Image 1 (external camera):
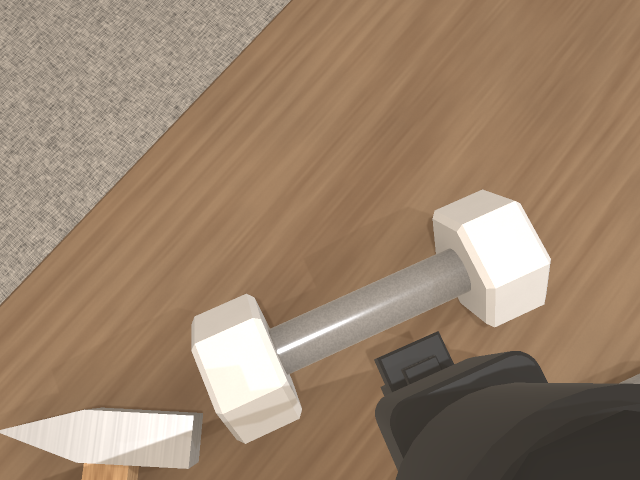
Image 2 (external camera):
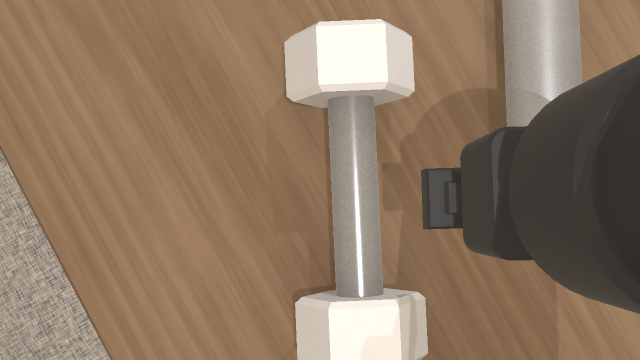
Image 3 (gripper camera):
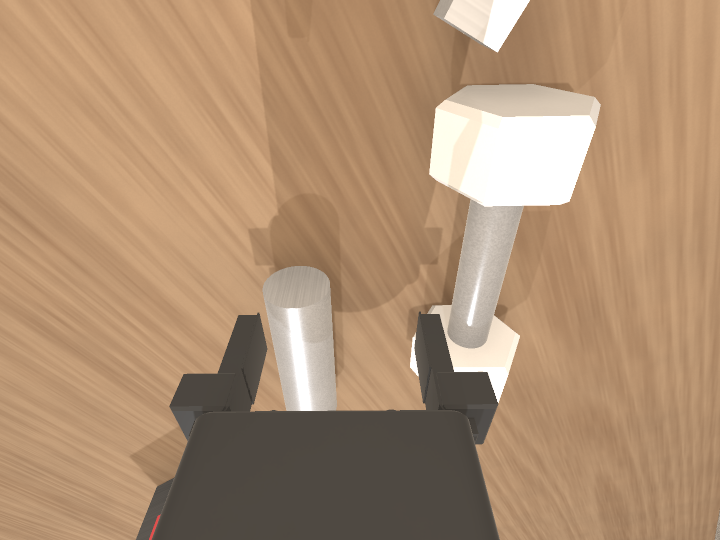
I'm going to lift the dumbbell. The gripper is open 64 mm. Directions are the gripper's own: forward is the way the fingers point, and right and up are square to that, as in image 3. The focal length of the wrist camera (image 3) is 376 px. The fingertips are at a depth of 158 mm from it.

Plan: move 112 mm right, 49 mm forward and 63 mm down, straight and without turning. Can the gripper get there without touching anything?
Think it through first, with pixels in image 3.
Path of the gripper's tip: (340, 330) to (525, 343)
Height above the table: 78 mm to 29 mm
After 102 mm, a finger hits the dumbbell at (431, 354).
Answer: No.

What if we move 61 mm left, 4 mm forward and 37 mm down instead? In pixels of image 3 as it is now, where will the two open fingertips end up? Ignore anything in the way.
(150, 379) and (282, 378)

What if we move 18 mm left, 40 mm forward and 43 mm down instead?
(258, 333) and (370, 333)

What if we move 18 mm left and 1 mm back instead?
(219, 333) and (373, 333)

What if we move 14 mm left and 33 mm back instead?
(204, 401) and (388, 400)

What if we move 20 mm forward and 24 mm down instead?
(278, 335) and (406, 334)

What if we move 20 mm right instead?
(310, 331) and (463, 330)

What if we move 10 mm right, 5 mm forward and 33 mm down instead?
(296, 371) and (429, 370)

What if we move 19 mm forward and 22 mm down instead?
(277, 334) and (406, 333)
